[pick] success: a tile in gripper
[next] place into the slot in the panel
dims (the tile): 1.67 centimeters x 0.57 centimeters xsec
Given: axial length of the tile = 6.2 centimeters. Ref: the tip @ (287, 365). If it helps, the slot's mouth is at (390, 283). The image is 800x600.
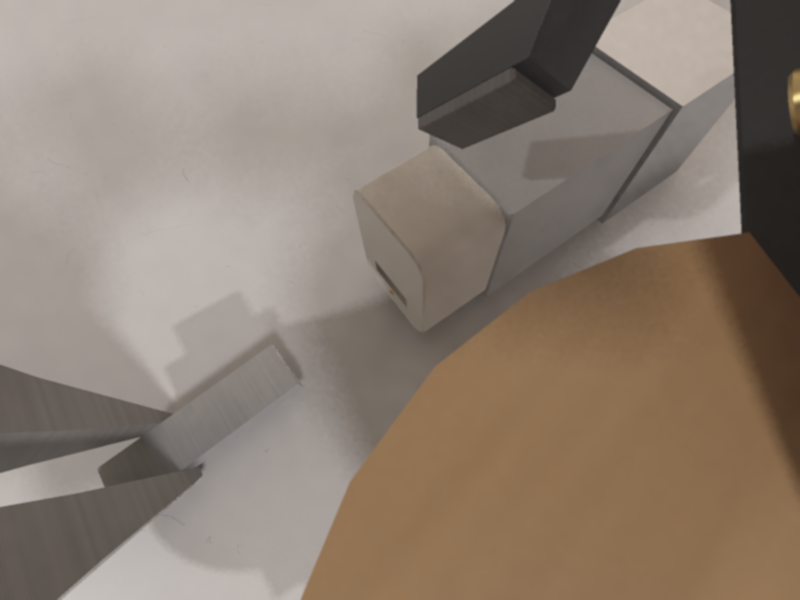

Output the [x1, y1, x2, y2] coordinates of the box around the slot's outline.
[374, 259, 407, 308]
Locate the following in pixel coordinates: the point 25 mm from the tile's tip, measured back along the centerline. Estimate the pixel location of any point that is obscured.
(221, 413)
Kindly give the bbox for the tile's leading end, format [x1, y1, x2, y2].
[272, 343, 303, 386]
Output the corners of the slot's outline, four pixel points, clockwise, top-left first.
(374, 259), (406, 299), (407, 308), (376, 269)
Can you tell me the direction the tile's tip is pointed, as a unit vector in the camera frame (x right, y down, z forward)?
[0.79, -0.58, 0.21]
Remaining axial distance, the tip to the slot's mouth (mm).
42.1 mm
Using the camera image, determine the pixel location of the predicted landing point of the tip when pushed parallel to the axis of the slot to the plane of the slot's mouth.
(392, 296)
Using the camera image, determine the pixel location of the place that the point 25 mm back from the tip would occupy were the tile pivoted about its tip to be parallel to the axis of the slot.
(219, 410)
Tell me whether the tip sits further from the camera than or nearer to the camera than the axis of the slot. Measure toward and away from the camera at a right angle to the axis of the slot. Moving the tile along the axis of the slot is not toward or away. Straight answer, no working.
Further
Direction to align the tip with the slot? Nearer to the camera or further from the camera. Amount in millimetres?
Nearer, 9.7 mm
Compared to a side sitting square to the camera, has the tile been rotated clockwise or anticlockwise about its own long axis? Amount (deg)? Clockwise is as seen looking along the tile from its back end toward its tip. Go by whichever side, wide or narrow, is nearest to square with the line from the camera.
Anticlockwise, 23°
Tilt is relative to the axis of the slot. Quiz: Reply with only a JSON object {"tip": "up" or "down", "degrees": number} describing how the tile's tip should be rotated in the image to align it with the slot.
{"tip": "down", "degrees": 3}
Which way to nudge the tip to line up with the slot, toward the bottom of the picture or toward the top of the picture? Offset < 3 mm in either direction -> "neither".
Up
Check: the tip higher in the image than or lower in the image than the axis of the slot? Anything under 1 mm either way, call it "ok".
Lower
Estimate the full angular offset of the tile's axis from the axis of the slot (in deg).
3°
